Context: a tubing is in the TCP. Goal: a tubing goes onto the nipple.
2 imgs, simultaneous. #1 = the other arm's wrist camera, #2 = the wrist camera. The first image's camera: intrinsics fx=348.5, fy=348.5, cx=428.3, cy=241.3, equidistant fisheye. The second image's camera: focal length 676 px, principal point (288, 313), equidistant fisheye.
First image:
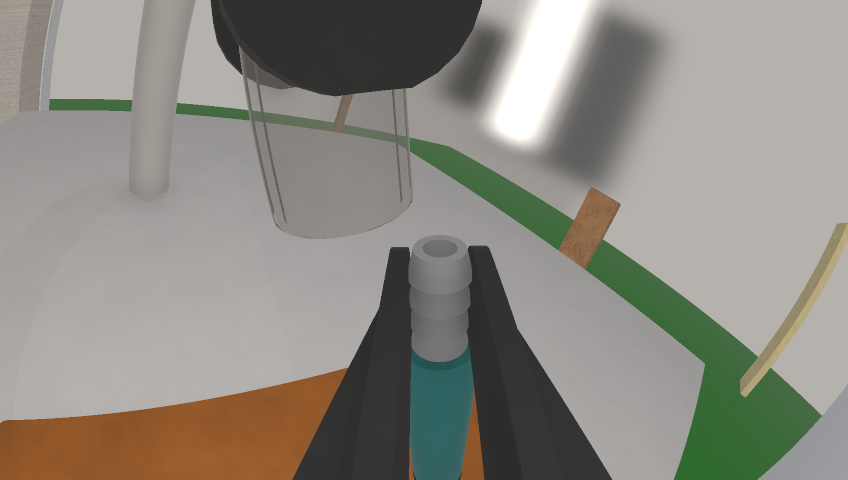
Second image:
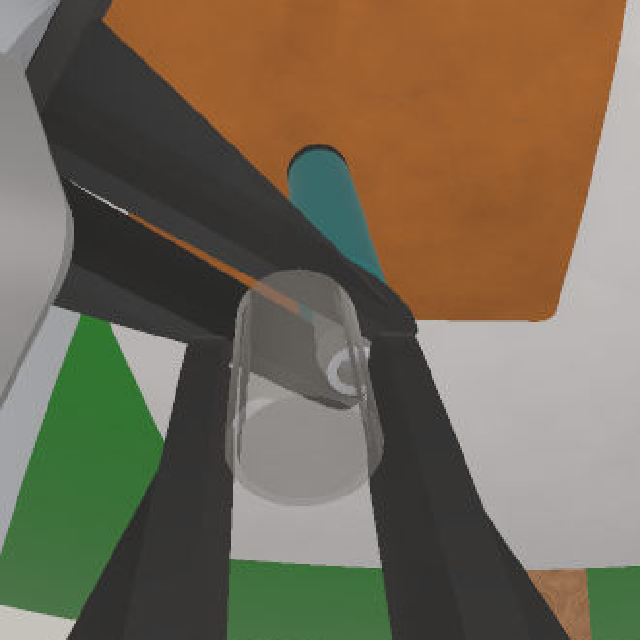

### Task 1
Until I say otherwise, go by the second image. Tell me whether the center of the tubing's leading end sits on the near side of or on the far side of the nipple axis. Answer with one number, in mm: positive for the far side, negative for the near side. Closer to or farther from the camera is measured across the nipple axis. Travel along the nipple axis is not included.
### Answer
-26
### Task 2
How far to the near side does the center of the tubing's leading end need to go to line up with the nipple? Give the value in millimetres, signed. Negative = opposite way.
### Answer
-26
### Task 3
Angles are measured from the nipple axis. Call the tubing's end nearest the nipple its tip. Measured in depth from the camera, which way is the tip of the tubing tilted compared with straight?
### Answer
Away from the camera
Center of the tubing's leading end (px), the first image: (342, 203)
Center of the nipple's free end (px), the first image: (440, 248)
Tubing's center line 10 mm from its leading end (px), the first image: (330, 125)
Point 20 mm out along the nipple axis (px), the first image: (440, 156)
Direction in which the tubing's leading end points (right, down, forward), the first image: [0.04, 0.85, 0.52]
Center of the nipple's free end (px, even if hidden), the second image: (356, 371)
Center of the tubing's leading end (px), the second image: (296, 323)
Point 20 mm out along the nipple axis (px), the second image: (368, 438)
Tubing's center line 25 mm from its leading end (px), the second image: (302, 426)
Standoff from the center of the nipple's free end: 21 mm
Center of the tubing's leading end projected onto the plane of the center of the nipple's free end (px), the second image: (292, 260)
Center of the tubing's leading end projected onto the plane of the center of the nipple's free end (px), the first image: (361, 326)
